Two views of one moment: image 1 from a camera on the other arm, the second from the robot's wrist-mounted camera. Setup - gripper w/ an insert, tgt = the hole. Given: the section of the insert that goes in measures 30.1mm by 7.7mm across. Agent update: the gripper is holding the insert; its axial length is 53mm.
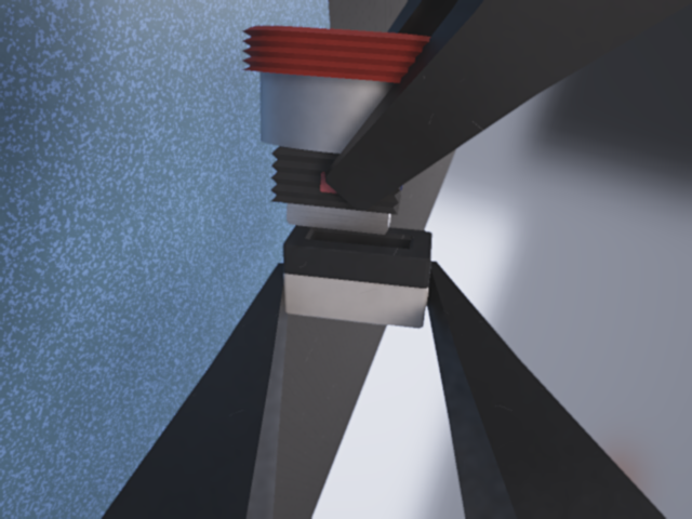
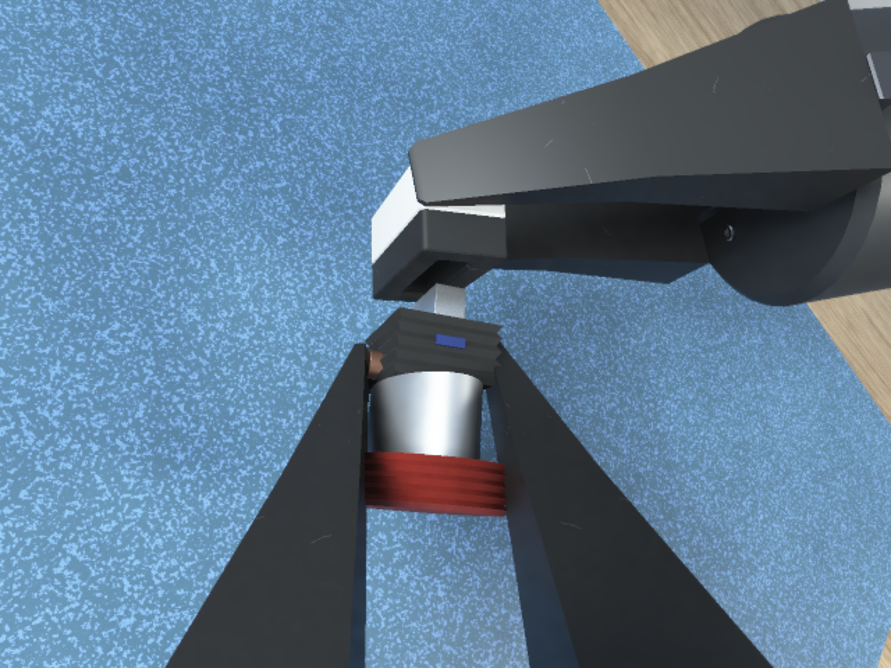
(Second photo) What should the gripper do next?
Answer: Swing the insert's tail end 6 degrees right and 4 degrees away from the camera, pivoting on its leading end. Move the insert 0.7 mm right and 6.9 mm toward the camera. Then guide it straight in.

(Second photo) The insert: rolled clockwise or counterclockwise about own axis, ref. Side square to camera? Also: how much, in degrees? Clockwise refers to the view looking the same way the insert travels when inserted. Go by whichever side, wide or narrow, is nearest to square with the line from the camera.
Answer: 17 degrees clockwise

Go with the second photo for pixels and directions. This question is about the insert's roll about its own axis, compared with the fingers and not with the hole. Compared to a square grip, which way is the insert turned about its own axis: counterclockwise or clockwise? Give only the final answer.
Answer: Clockwise
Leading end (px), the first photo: (338, 226)
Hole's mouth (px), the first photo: (360, 237)
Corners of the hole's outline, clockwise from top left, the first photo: (314, 227), (411, 237), (409, 247), (308, 237)
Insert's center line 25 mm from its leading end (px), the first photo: (343, 141)
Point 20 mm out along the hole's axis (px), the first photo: (363, 173)
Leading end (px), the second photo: (431, 302)
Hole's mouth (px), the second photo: (434, 280)
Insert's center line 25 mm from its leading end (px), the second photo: (423, 396)
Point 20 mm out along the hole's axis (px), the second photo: (436, 358)
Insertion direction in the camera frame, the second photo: [-0.03, -0.98, 0.21]
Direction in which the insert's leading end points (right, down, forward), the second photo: [0.08, -0.96, 0.27]
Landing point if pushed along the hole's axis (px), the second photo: (431, 288)
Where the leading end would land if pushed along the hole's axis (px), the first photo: (337, 237)

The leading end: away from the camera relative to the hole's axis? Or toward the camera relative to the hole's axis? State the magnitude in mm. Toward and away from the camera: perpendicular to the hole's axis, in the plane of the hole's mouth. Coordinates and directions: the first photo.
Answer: 0.8 mm toward

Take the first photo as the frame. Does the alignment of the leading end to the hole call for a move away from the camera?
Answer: Yes

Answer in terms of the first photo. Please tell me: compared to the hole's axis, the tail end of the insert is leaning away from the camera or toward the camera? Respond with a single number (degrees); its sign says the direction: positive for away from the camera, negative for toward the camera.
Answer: 7

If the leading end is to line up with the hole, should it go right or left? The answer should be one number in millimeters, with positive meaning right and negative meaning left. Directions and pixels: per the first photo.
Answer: 6.8

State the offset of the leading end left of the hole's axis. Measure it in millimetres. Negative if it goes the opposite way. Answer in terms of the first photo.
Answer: 6.8
